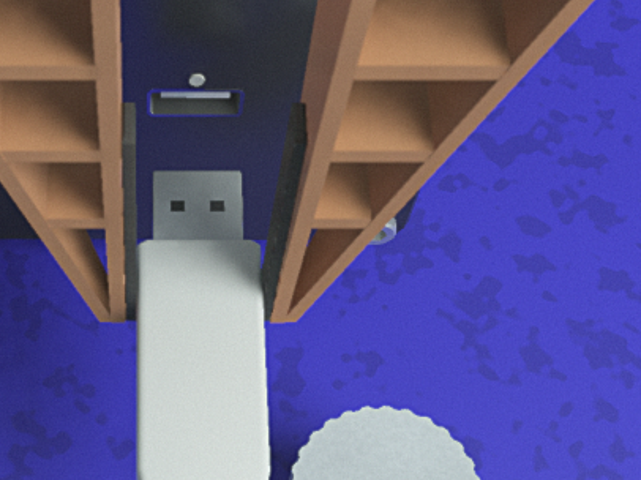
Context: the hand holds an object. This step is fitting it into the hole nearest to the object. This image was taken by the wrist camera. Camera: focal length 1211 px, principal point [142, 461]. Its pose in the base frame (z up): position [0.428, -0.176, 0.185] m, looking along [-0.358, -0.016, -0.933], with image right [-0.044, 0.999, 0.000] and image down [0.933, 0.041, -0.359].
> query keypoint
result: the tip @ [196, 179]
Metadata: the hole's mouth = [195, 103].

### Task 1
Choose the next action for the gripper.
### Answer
It's lined up and straight, so push it straight in.
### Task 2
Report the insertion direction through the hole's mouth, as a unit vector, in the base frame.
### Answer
[-1.00, -0.04, 0.00]
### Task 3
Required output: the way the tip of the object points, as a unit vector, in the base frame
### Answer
[-1.00, -0.04, 0.00]
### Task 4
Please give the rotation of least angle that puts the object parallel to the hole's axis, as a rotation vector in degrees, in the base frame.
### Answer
[0, 0, 0]
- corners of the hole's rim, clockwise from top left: [151, 91], [240, 92], [238, 114], [150, 114]
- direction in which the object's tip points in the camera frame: [0.00, -0.93, 0.36]
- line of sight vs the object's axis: 56 deg
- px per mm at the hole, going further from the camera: 4.5
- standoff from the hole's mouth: 12.7 mm
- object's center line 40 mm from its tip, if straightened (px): [199, 451]
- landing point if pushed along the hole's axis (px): [195, 102]
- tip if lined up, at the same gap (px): [196, 179]
